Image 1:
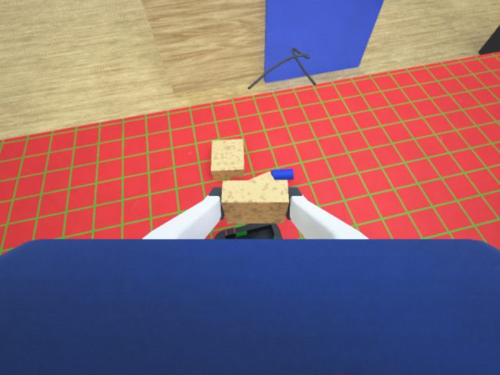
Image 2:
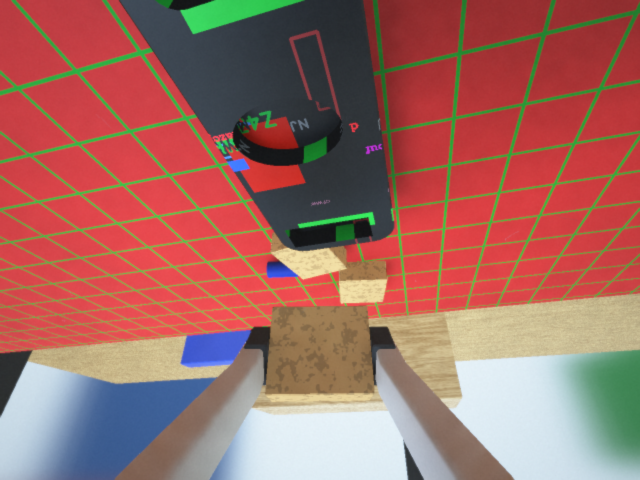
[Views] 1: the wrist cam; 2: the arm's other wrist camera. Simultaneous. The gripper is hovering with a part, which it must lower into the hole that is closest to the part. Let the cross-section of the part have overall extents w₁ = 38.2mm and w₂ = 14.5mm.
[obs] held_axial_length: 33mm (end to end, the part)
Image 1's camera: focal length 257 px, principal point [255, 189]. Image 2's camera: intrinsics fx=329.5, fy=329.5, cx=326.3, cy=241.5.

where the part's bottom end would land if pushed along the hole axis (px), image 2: [320, 240]
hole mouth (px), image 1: [250, 238]
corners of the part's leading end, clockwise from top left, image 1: [228, 204], [282, 204], [283, 223], [227, 223]
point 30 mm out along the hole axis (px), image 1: [249, 225]

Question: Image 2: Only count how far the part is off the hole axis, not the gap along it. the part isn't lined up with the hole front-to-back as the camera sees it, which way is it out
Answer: back, away from the camera
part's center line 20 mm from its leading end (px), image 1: [255, 200]
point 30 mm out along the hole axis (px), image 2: [330, 292]
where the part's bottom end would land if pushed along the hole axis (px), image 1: [255, 231]
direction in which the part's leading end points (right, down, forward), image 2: [-0.01, -0.83, 0.56]

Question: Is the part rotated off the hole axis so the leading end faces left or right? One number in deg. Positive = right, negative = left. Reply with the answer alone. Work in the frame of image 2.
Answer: -0.2
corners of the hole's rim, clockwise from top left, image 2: [284, 230], [368, 217], [373, 236], [295, 247]
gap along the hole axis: 37 mm
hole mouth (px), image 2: [329, 233]
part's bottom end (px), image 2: [320, 312]

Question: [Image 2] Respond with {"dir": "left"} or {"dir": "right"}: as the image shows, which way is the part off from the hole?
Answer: {"dir": "left"}

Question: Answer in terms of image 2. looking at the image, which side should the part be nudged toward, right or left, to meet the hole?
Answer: right

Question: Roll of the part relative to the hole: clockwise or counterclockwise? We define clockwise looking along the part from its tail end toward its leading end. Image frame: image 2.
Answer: clockwise

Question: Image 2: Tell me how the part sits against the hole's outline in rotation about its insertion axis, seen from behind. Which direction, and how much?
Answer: Clockwise, 14.3 degrees
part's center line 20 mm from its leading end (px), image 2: [320, 361]
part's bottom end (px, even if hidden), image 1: [255, 213]

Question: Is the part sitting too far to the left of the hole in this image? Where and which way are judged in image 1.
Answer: No

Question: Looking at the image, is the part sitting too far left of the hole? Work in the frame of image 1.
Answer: No

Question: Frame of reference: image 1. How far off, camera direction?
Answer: 6 mm too far from the camera.

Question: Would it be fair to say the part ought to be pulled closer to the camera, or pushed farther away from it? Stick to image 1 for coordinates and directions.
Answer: pulled
